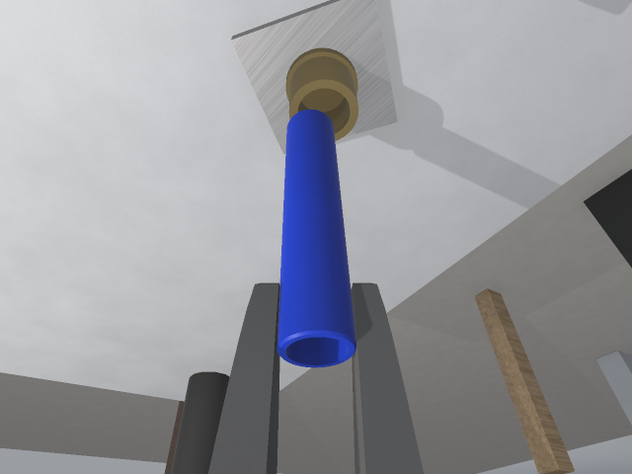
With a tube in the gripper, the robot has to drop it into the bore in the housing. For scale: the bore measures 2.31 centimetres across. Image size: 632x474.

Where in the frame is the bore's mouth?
(323, 113)

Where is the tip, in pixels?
(310, 130)

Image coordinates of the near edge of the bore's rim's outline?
(322, 88)

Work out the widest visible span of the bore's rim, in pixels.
52 px

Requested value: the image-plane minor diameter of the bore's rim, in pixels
47 px

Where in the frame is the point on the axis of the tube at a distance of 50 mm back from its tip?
(312, 213)

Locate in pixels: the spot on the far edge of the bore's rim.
(324, 136)

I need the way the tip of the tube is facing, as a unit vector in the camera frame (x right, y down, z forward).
[-0.03, -0.74, 0.67]

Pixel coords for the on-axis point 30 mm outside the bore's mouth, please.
(327, 154)

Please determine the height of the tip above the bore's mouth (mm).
10.9 mm

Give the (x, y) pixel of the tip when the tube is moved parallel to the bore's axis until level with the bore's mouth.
(309, 117)

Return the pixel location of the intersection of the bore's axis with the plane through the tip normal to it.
(324, 127)
